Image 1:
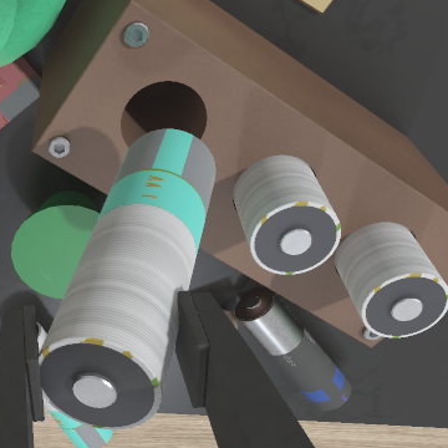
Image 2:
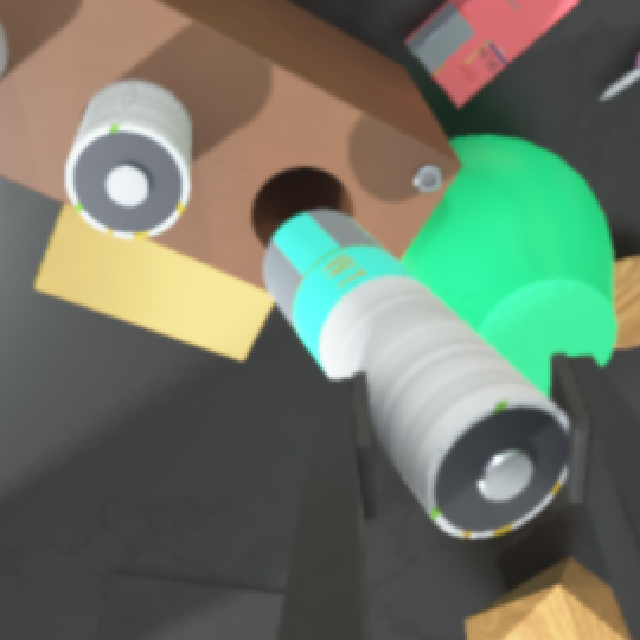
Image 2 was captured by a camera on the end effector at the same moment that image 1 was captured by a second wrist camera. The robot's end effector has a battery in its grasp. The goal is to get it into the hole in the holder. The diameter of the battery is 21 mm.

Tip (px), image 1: [168, 170]
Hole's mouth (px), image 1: [163, 122]
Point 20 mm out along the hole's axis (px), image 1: [170, 157]
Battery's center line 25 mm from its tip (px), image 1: [148, 230]
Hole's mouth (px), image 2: [302, 215]
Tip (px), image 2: [316, 263]
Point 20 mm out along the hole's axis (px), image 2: [311, 259]
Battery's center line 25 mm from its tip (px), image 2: [366, 319]
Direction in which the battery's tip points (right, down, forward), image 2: [-0.35, -0.47, 0.81]
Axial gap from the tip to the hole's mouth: 24.0 mm
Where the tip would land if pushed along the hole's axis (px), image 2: [305, 209]
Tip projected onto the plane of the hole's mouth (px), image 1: [160, 127]

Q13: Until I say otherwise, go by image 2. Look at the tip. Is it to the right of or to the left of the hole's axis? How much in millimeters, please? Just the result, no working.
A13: 0.8 mm right

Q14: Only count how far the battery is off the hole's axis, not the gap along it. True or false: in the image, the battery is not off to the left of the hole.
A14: True

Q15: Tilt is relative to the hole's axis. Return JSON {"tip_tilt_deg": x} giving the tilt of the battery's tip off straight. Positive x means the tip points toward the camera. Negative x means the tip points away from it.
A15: {"tip_tilt_deg": -2}

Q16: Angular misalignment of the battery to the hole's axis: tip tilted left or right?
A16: Left

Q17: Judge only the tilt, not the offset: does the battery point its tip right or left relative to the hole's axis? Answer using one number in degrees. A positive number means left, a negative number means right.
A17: 15

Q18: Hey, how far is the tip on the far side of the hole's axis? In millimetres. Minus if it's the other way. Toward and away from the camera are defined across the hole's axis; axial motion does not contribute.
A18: -1.1

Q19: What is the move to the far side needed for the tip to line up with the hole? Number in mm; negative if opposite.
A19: 1.1

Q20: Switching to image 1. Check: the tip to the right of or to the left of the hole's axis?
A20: Left

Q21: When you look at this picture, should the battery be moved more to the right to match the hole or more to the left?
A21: right

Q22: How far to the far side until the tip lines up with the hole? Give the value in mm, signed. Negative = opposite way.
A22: -1.0

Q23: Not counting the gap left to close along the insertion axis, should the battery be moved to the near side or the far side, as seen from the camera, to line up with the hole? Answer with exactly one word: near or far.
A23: near

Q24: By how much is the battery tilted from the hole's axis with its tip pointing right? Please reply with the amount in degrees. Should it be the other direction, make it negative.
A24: 15

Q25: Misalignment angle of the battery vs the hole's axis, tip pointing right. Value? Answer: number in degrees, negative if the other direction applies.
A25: 15
